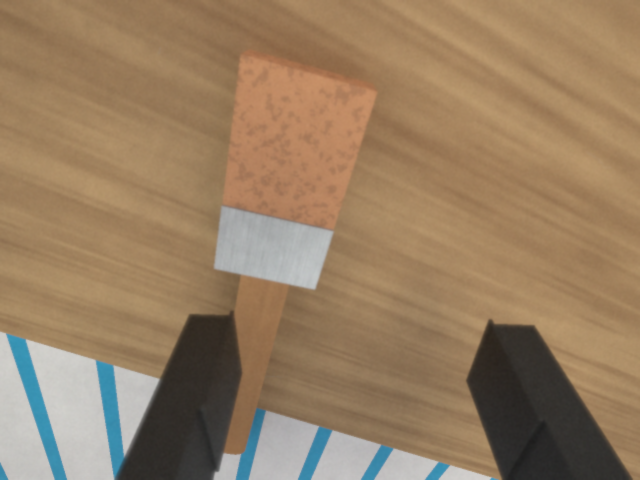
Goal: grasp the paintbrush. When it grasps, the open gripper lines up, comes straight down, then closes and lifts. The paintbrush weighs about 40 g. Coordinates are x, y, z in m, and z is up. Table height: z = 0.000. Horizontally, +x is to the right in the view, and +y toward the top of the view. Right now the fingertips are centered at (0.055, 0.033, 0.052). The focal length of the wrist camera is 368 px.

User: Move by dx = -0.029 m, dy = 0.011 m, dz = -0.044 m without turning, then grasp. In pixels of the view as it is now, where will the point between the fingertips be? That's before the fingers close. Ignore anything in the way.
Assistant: (266, 225)

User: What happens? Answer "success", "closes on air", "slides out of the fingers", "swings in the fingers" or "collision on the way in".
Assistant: success
